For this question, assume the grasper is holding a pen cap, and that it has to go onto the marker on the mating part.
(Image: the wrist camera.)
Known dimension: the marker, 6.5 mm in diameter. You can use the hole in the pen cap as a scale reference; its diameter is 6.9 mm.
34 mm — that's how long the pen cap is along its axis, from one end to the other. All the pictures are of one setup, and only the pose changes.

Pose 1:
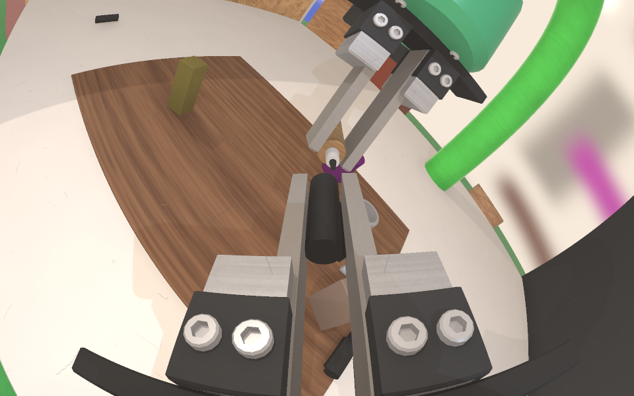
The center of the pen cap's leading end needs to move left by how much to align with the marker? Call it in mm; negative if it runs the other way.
-4

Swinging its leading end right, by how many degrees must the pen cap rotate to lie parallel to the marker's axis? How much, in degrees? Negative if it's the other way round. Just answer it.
-1

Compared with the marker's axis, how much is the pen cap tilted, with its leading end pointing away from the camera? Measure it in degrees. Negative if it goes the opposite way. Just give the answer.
+3

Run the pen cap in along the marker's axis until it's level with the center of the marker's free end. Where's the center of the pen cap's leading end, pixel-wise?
(323, 168)

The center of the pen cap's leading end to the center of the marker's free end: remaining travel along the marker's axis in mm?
11 mm

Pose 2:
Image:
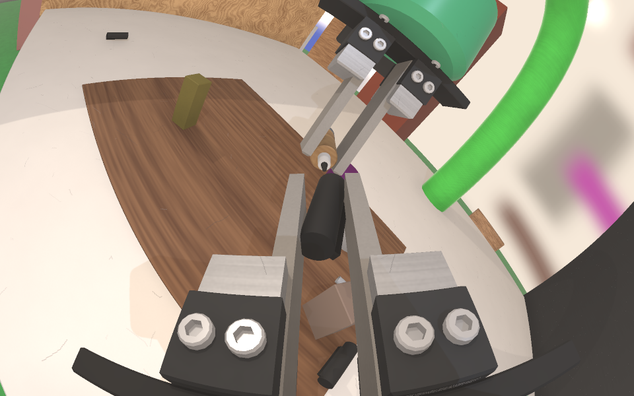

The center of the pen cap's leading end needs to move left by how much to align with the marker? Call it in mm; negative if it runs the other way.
+3

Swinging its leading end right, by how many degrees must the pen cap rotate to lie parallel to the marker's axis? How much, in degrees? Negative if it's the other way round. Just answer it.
-10

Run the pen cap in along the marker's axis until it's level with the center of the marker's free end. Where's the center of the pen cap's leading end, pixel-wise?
(330, 166)

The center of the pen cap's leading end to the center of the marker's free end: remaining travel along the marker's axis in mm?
17 mm

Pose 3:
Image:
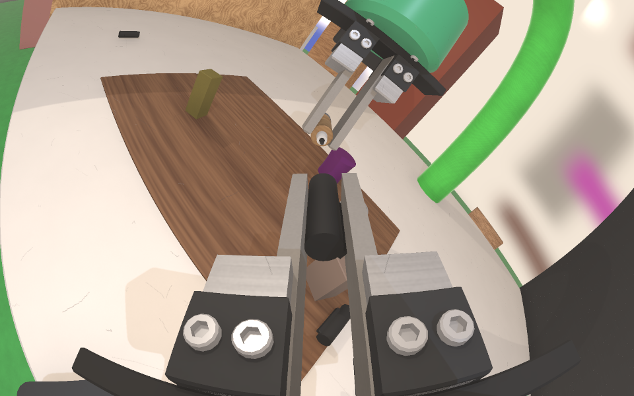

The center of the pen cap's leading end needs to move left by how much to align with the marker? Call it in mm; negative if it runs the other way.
0

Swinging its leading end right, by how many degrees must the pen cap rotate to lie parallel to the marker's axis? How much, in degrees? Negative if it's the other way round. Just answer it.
0

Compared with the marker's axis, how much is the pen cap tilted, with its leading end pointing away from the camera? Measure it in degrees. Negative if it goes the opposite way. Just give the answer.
0

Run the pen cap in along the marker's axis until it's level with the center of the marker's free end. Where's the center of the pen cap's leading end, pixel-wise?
(322, 143)

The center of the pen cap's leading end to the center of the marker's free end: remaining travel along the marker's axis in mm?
46 mm

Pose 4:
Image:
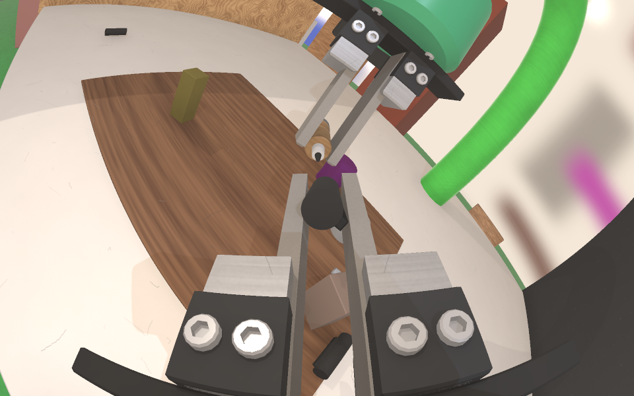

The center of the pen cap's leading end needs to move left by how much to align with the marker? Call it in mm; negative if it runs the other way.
+3

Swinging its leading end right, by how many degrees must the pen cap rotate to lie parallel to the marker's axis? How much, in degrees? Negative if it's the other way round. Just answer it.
-2

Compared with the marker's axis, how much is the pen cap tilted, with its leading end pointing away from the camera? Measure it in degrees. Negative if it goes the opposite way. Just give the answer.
+24

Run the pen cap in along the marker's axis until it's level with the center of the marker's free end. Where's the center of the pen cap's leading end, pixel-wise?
(324, 166)

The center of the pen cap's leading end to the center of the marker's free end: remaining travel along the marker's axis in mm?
21 mm

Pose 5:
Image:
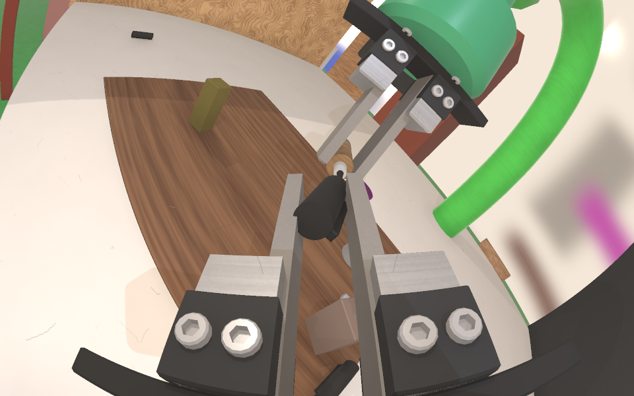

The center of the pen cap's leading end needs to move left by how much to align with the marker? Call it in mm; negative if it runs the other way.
-2

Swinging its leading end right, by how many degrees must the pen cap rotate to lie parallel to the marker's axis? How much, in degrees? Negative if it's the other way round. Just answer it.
-8

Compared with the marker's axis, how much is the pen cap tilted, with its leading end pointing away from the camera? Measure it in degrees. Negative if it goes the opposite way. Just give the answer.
+11

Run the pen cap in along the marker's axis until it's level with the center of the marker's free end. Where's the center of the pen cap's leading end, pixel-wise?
(334, 175)

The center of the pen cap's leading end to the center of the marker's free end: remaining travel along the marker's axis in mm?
14 mm

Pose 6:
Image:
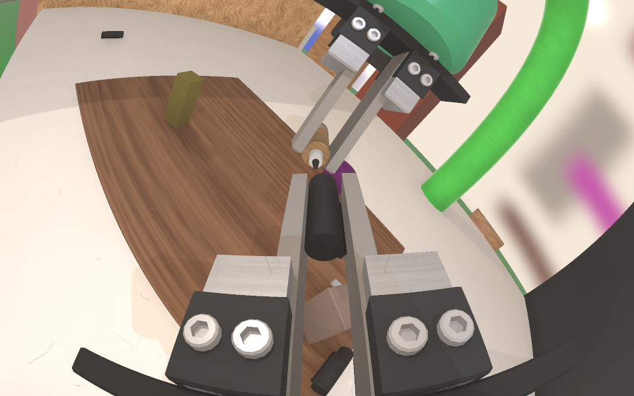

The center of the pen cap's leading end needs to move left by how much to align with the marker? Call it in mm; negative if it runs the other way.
+3

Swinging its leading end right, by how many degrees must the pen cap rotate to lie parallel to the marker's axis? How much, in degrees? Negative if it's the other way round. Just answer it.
0

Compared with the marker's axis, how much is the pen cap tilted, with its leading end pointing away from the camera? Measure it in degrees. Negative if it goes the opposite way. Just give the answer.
0

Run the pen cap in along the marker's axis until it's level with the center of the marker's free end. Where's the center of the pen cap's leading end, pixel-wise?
(322, 171)

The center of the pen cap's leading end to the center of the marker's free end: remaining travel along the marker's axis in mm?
12 mm

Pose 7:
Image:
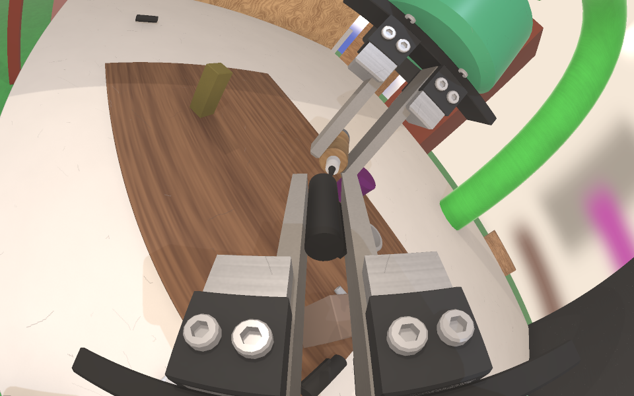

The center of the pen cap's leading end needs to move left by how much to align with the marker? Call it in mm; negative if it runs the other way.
-2

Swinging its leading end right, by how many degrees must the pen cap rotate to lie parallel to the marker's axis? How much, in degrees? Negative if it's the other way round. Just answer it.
+7

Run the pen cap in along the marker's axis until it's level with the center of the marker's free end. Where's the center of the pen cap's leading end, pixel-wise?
(325, 174)

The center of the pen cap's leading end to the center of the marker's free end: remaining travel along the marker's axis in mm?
10 mm

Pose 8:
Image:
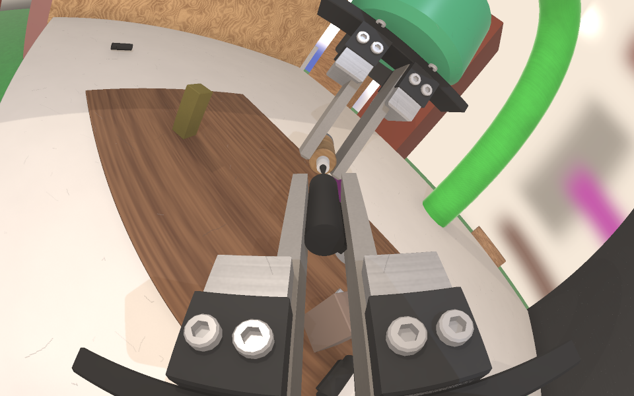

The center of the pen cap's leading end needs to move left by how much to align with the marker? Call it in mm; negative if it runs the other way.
0

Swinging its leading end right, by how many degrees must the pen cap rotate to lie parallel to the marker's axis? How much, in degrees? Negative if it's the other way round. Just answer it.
0

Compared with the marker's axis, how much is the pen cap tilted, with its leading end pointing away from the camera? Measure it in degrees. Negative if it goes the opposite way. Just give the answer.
0

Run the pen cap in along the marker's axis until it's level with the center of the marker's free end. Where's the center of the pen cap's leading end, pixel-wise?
(322, 171)

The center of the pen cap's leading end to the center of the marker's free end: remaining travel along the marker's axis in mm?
15 mm
